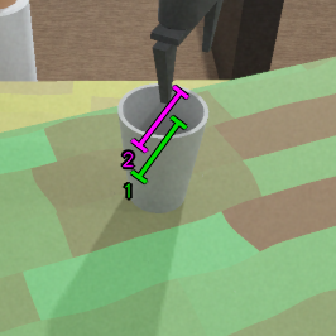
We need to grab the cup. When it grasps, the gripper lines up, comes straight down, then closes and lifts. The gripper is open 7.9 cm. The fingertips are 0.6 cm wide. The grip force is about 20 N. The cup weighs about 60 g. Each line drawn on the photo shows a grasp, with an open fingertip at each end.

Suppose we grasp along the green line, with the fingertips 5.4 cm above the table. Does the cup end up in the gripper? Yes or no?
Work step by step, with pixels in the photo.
Open fingertips: [139, 176] and [178, 122]
Way in: clear.
The fingers overlap it by 3.9 cm from their tips.
Width at the pads: 7.1 cm
Once gripped, the pads press on it head-on.
Weight: about 60 g
Center of mass: [159, 155], 0.3 cm horizontally from the middle of where it's gripped
The pads can hold that.
Answer: Yes
